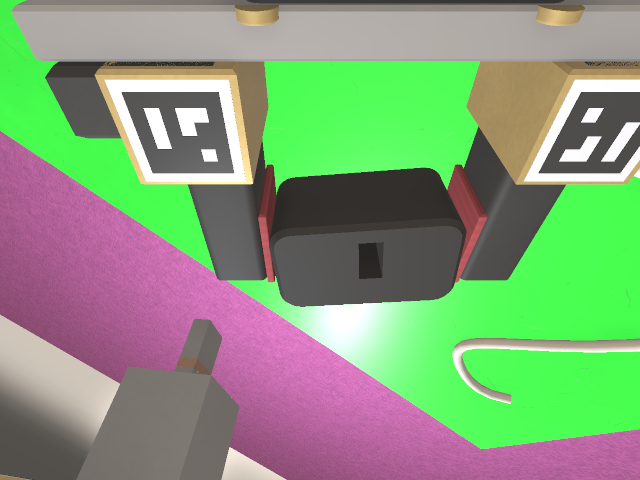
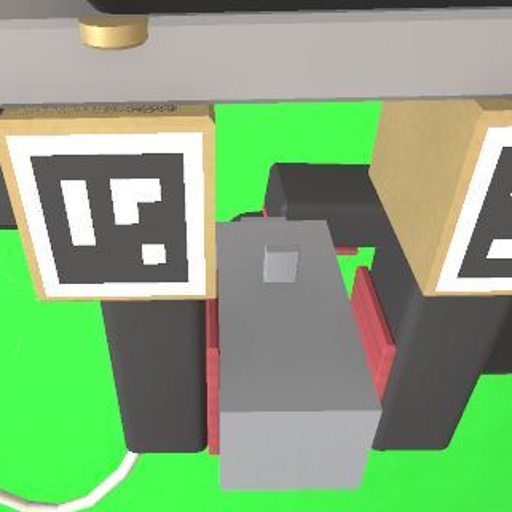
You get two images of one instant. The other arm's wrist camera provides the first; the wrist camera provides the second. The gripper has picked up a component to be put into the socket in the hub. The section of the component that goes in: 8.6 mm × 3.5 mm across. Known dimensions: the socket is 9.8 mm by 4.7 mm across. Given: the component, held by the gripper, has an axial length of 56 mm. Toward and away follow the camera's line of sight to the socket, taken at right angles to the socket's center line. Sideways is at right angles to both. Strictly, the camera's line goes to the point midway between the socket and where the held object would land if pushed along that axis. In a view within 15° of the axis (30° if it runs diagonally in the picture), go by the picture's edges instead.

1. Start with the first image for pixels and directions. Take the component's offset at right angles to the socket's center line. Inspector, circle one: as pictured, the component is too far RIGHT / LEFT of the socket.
Left

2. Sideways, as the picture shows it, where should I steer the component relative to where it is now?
Further right
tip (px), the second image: (262, 224)

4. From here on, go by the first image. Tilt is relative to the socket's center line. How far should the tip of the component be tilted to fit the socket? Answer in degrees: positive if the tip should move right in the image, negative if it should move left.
-6°
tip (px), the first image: (209, 328)

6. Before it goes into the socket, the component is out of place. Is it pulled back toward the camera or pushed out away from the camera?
Pushed out
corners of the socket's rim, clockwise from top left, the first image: (358, 243), (383, 242), (382, 277), (359, 279)
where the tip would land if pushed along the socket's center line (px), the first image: (214, 309)
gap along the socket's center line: 5.2 mm
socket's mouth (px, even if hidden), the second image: (294, 322)
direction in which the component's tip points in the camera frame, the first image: [0.13, -0.77, 0.62]

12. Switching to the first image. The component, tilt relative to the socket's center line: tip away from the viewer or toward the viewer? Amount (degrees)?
toward, 11 degrees

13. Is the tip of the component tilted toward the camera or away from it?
toward
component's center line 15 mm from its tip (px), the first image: (184, 400)
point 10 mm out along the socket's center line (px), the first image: (377, 300)
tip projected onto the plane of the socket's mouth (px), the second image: (256, 208)
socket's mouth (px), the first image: (370, 261)
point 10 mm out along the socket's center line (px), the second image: (305, 352)
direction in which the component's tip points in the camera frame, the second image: [0.00, -0.71, 0.70]

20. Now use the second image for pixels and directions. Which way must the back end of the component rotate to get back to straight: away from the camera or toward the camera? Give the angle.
Away from the camera, 11°

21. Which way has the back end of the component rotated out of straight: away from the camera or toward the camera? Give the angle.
Toward the camera, 11°
